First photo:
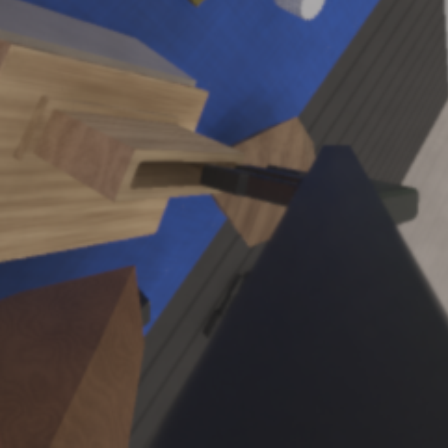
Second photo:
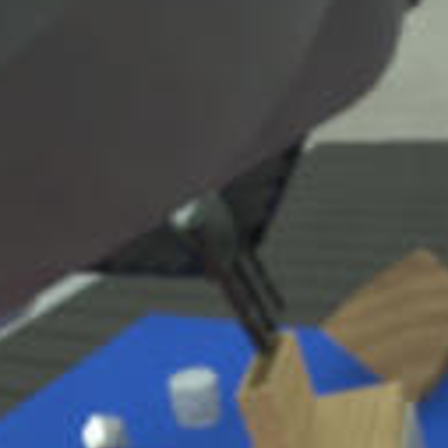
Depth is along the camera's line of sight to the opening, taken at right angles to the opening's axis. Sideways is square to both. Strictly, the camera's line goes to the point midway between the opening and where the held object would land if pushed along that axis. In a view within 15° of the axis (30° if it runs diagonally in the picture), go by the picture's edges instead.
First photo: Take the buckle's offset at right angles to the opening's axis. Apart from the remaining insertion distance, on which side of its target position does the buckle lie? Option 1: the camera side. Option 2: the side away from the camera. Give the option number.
2

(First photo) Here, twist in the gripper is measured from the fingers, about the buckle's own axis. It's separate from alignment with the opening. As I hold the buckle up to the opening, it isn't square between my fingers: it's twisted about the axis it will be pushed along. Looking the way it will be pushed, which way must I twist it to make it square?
Counterclockwise

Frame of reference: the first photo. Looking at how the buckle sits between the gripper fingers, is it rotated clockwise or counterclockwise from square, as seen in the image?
Clockwise

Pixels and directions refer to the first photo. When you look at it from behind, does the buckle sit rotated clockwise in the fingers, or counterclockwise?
clockwise

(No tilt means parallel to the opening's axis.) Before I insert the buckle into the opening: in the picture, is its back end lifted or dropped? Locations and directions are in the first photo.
Lifted

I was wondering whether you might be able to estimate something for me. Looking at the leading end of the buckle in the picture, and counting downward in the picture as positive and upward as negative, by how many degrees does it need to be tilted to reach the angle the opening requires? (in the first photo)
-9°

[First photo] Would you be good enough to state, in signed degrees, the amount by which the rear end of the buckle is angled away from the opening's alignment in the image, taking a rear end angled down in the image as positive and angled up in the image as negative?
-9°

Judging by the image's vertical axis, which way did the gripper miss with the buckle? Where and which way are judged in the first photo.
Up

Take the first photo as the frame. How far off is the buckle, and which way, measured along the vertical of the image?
5.0 mm toward the top
